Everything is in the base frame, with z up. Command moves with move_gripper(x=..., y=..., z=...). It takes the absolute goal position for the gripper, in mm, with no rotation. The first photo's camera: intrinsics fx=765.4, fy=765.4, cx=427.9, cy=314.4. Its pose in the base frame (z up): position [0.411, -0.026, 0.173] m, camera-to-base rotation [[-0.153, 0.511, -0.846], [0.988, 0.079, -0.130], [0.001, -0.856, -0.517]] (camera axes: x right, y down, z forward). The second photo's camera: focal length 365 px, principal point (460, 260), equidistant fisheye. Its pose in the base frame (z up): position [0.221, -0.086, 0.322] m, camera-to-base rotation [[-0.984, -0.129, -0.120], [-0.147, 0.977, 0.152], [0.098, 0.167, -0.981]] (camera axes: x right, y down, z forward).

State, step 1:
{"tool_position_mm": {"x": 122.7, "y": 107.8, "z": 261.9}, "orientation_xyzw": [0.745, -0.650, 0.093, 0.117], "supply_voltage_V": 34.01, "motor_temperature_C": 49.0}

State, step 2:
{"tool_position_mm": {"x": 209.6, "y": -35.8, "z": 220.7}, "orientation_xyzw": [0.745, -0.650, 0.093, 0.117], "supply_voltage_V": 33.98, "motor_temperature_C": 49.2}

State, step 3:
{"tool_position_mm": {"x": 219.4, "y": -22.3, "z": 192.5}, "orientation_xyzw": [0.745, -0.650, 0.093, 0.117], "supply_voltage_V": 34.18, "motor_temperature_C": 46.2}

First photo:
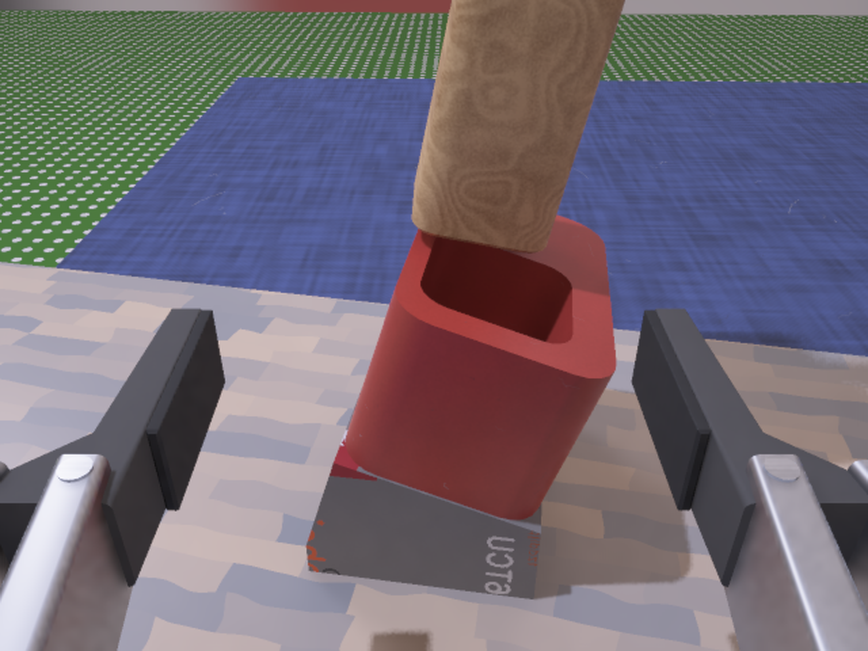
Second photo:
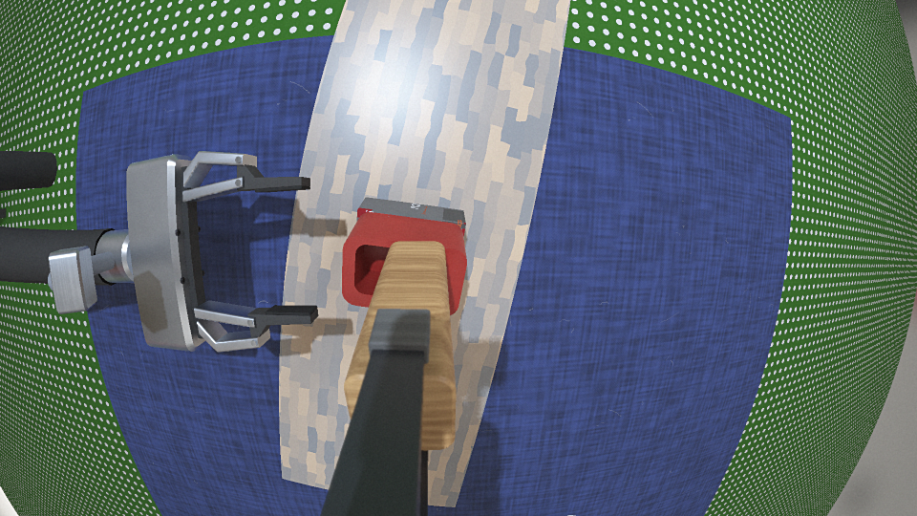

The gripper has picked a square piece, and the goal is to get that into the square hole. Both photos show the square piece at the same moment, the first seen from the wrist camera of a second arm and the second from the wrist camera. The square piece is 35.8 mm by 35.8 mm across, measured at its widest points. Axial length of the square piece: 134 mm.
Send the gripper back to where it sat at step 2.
move_gripper(x=209.6, y=-35.8, z=220.7)

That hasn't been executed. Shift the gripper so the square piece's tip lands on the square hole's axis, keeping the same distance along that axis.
move_gripper(x=242.5, y=-12.3, z=189.4)

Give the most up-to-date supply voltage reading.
34.18 V
